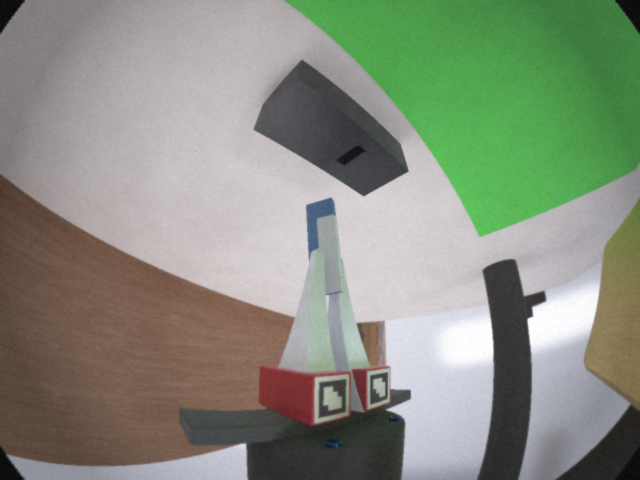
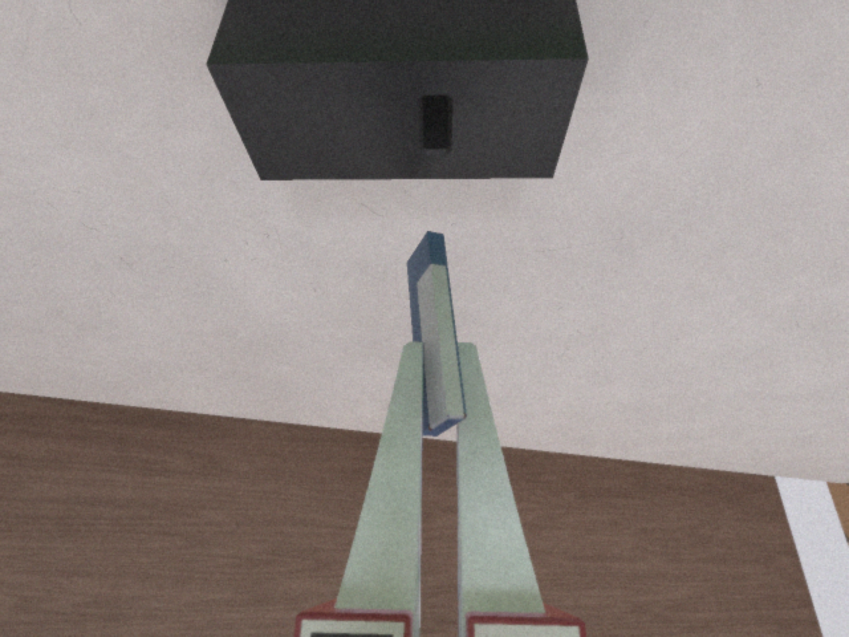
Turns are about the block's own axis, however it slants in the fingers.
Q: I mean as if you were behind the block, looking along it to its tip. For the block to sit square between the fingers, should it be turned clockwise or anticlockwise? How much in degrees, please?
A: 25° anticlockwise
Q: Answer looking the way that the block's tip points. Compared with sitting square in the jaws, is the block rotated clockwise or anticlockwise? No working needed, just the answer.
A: Clockwise
